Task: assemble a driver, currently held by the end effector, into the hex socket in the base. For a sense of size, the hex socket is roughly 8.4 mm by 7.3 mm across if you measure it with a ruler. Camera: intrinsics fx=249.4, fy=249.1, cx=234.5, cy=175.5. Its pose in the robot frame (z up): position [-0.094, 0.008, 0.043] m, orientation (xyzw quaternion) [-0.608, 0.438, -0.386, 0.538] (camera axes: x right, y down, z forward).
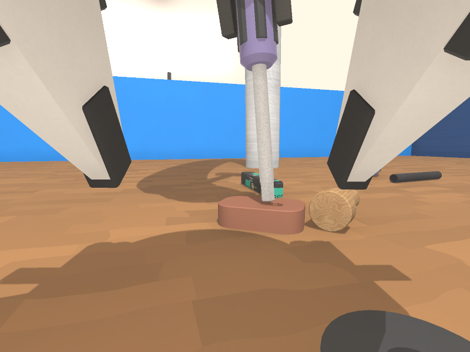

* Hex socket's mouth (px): x=276, y=204
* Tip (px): x=268, y=200
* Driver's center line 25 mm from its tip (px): x=265, y=154
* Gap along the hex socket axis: 1.9 mm
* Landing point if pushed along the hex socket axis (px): x=268, y=204
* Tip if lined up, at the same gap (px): x=276, y=201
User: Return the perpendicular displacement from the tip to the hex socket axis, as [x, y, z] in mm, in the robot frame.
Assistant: [0.1, -4.3, 0.0]
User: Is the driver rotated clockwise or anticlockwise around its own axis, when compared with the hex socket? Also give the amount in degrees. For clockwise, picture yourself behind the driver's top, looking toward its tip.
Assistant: Unclear from this view: somewhere between 10° clockwise and 23° anticlockwise. A closer look or another angle would help.
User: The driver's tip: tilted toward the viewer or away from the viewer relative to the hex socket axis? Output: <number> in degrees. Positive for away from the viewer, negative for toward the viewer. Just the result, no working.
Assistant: -4
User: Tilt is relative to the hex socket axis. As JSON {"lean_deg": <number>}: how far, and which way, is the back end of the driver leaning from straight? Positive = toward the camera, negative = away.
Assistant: {"lean_deg": -4}
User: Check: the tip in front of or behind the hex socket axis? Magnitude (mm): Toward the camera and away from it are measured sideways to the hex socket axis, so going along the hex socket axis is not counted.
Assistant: Unclear from this view: probably between 7.0 mm in front and 3.0 mm behind. A closer look or another angle would help.
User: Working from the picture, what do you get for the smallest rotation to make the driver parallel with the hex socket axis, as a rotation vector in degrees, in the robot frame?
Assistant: [5, -3, 0]
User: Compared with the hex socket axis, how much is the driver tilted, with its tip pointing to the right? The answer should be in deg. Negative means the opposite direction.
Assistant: 5
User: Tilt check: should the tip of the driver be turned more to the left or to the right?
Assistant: left
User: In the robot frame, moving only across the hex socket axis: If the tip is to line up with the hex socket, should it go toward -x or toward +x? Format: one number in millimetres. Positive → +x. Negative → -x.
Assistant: 0.1
